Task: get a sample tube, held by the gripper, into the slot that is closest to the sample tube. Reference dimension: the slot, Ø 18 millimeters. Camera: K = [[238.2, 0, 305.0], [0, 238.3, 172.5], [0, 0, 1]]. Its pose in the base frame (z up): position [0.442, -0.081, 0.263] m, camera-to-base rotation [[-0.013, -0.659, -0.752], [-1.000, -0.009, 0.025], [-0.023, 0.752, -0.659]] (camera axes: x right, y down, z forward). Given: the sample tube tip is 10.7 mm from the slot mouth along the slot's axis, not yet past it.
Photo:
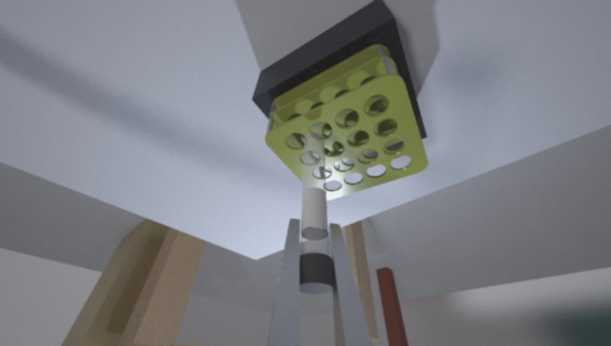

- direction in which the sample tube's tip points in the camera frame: [0.02, -0.75, 0.66]
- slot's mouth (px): (320, 131)
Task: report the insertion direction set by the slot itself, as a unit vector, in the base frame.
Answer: [0.00, 0.00, -1.00]
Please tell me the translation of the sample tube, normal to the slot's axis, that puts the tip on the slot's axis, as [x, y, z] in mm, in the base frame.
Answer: [-1.5, -5.4, 0.0]
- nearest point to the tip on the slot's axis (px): (321, 139)
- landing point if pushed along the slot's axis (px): (314, 129)
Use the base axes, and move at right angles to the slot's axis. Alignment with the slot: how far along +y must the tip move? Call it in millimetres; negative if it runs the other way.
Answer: -5.4
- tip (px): (314, 138)
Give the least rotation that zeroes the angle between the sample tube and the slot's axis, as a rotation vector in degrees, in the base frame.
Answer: [0, 0, 0]
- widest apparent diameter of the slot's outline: 22 px
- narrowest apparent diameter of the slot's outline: 17 px
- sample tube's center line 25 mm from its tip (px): (314, 161)
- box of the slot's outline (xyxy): [309, 122, 331, 139]
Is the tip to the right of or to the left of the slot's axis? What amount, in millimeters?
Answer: 5.3 mm left
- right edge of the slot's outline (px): (331, 130)
